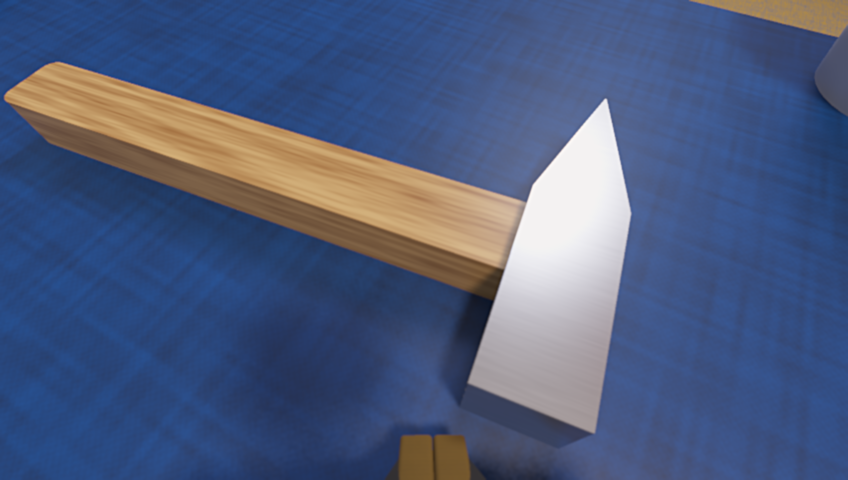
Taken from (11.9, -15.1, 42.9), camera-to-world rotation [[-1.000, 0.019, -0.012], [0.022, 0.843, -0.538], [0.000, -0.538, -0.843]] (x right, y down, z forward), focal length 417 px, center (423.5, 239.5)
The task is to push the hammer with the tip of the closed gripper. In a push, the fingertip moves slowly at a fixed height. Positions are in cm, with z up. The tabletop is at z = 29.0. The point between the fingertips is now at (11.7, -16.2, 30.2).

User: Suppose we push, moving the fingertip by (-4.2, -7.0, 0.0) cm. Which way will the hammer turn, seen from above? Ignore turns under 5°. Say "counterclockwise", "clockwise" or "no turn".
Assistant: counterclockwise

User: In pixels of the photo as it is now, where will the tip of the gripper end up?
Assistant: (542, 234)

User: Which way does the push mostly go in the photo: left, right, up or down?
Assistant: up

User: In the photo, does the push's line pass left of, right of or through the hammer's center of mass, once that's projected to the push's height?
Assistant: Right of it

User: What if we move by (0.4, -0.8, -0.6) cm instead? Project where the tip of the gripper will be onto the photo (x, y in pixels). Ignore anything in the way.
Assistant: (416, 425)
